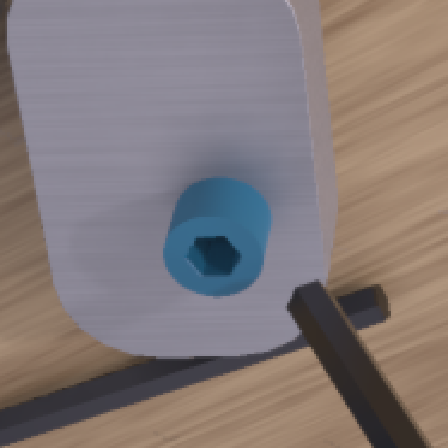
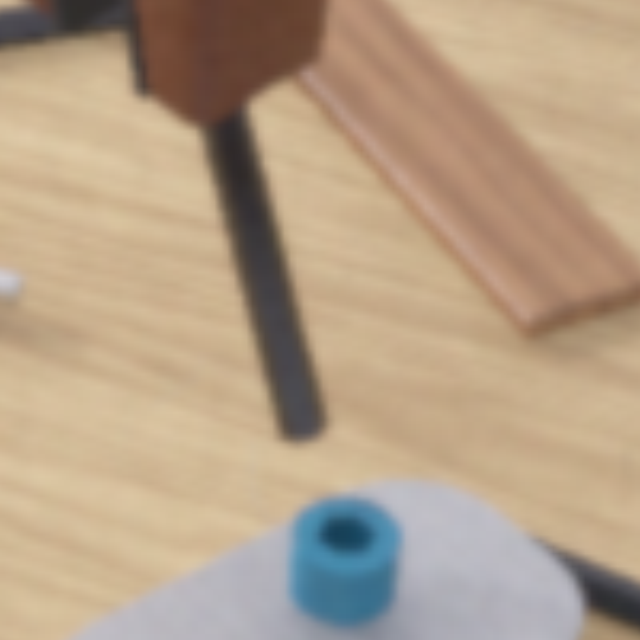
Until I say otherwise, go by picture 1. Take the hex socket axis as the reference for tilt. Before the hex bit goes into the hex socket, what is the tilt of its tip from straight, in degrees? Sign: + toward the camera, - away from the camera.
-7°

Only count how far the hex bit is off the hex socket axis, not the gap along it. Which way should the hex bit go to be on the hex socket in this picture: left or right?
left

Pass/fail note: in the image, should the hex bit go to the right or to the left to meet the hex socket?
To the left

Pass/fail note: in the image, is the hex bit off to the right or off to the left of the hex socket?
Off to the right

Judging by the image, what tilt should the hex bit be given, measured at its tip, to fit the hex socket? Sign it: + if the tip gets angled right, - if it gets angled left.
26°

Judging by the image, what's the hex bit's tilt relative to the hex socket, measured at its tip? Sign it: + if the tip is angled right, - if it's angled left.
-26°
